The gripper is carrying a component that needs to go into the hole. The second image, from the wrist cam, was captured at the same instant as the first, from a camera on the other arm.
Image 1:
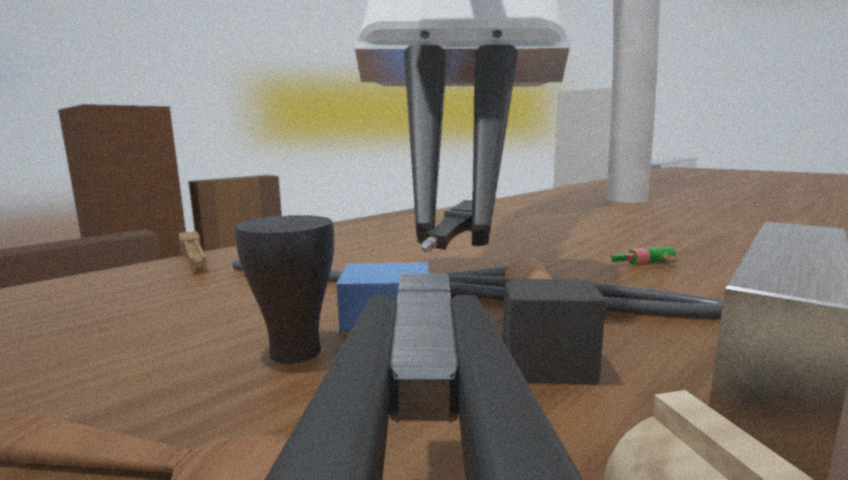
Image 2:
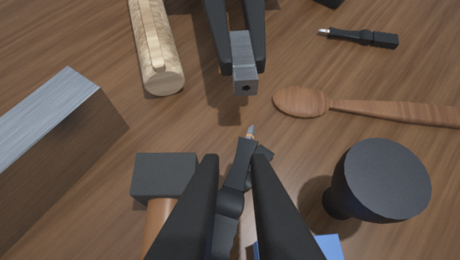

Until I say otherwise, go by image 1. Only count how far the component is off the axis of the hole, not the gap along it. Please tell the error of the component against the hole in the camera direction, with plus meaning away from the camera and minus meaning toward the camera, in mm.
-3.3 mm
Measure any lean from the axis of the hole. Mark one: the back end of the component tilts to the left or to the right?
right
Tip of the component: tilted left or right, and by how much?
Left by 22°
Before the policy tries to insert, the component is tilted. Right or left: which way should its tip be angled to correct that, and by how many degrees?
Right, 22 degrees
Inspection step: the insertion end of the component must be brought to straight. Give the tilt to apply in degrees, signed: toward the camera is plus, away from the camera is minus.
-2°
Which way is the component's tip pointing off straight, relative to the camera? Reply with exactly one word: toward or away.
toward
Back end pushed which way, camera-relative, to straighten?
Toward the camera.
